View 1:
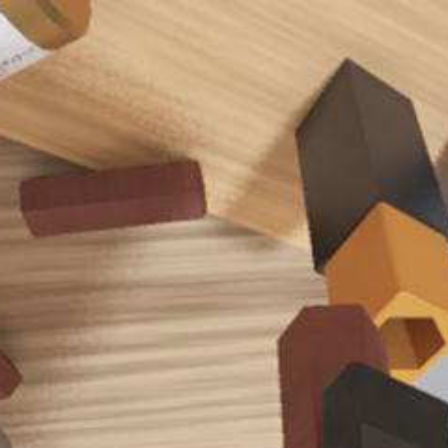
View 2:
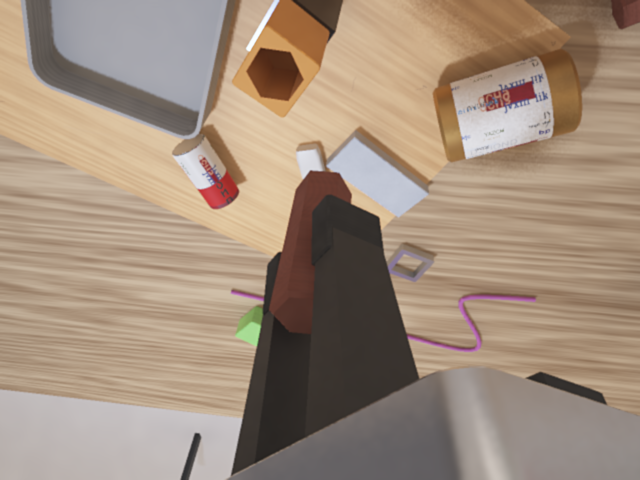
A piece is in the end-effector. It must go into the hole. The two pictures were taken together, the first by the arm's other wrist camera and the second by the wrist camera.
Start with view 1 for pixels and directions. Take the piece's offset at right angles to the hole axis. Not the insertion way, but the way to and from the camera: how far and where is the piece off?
34.3 mm too close to the camera

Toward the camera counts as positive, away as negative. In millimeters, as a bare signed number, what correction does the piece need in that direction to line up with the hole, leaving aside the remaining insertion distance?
-34.3

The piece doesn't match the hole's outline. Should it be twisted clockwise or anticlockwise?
clockwise

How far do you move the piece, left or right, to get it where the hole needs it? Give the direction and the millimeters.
15.5 mm right

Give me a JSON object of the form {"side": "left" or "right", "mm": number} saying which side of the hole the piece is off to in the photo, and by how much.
{"side": "left", "mm": 15.5}
